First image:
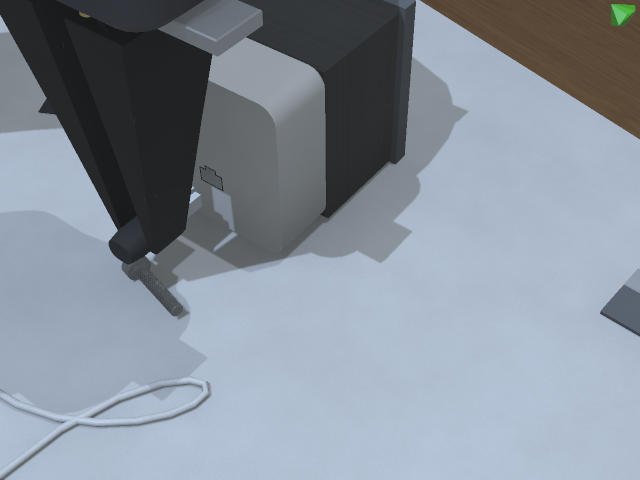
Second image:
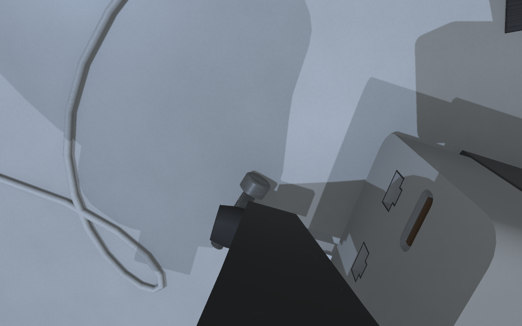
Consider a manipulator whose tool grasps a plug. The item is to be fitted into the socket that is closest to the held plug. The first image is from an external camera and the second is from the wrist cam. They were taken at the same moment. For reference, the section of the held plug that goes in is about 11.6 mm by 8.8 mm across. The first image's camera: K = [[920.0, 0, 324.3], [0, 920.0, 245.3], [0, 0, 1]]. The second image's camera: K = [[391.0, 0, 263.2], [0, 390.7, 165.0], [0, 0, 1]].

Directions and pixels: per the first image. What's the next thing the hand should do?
It's lined up and straight, so slide it straight in.
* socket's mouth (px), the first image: [211, 178]
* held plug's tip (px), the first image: [191, 194]
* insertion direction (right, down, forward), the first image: [0.60, -0.58, 0.55]
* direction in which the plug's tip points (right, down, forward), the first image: [0.60, -0.58, 0.55]
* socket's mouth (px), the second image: [359, 261]
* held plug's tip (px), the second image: [327, 253]
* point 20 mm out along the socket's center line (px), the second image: [308, 247]
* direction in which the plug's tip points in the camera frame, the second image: [0.95, 0.28, 0.10]
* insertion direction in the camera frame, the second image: [0.96, 0.28, 0.10]
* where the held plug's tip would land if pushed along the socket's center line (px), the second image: [359, 261]
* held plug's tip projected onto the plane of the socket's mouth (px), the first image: [211, 178]
